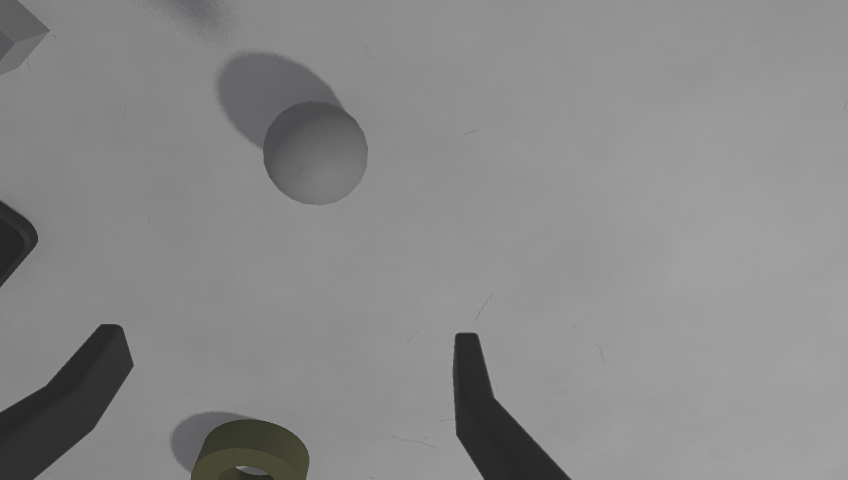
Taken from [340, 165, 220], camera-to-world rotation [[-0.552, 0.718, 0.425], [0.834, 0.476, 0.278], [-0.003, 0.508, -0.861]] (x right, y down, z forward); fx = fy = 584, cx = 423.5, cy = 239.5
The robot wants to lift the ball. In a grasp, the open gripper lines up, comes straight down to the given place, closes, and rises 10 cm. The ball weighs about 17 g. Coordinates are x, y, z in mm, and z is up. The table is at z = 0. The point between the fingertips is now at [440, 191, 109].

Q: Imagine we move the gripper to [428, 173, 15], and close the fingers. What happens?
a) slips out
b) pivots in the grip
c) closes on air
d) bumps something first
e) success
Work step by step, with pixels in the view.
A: Open fingertips: [203, 137] and [422, 143]
Their height above the table: 15 mm
Way in: clear.
The fingers overlap it by 23 mm from their tips.
Width at the pads: 37 mm
Once gripped, the pads press on it head-on.
Weight: about 17 g
Center of mass: [316, 153], 4 mm horizontally from the middle of where it's gripped
The pads can hold that.
Answer: e

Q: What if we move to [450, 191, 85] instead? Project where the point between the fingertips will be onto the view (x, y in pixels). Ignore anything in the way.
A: [292, 318]

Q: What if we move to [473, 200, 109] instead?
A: [263, 439]
